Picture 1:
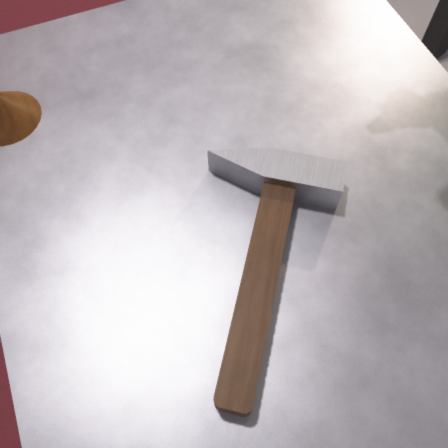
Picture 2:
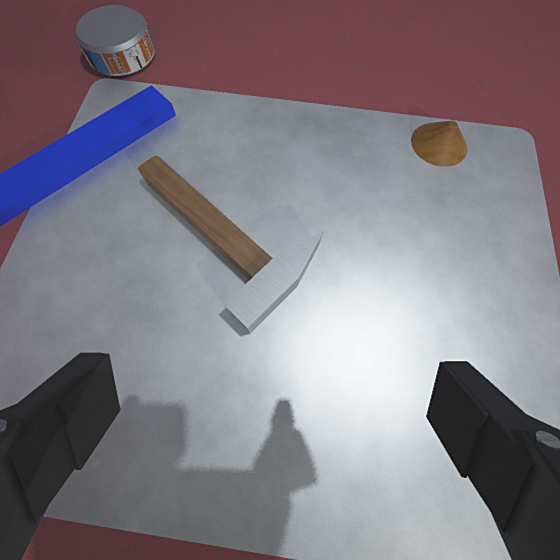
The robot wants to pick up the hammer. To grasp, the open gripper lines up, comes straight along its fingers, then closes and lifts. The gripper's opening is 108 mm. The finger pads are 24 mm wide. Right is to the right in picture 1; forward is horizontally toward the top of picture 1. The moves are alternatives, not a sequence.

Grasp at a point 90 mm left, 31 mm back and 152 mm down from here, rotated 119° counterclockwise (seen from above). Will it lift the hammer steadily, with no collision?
Yes

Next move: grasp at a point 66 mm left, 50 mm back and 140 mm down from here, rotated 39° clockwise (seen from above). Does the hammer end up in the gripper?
Yes.

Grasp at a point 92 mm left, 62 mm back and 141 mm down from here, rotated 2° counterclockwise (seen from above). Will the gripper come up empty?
Yes

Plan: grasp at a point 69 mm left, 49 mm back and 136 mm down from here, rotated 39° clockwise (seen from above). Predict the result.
It's held firmly, and lifts cleanly.

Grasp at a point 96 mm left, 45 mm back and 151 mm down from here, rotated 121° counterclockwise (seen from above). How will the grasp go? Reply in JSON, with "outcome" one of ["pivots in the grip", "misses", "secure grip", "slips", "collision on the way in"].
{"outcome": "secure grip"}
